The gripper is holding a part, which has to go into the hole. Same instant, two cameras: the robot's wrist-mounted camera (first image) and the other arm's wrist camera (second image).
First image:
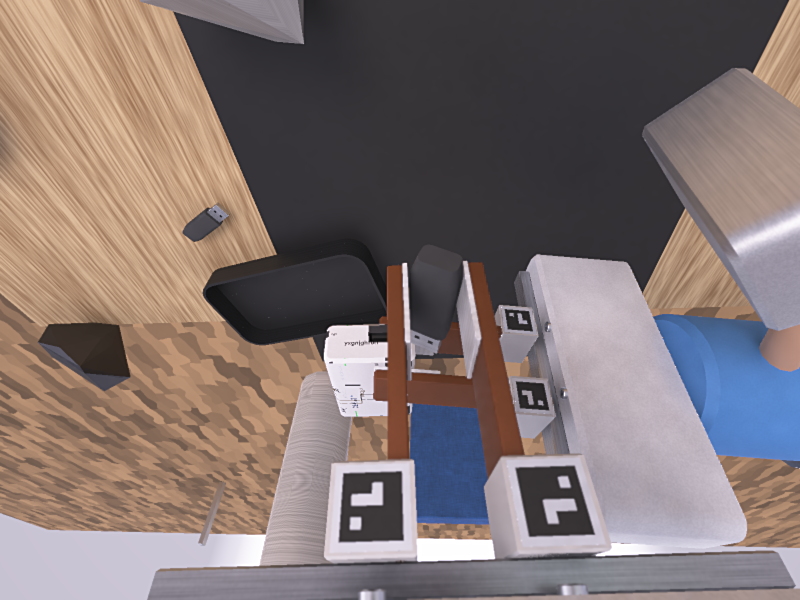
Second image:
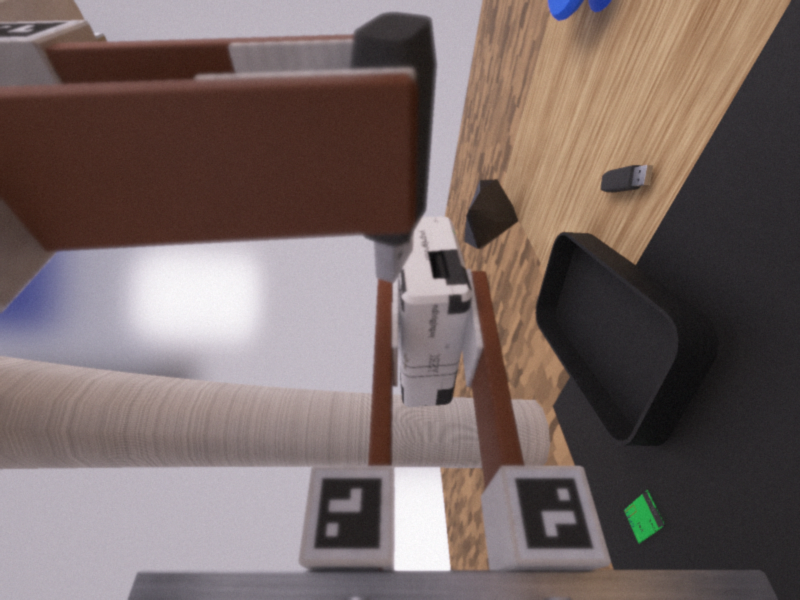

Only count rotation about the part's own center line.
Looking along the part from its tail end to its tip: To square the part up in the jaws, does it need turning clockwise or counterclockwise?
counterclockwise
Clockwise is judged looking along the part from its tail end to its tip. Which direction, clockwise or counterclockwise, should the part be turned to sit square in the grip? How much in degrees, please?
counterclockwise, 26°
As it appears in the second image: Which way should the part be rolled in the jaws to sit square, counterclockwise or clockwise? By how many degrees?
counterclockwise, 26°
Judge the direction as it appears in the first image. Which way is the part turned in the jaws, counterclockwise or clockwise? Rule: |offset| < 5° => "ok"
clockwise
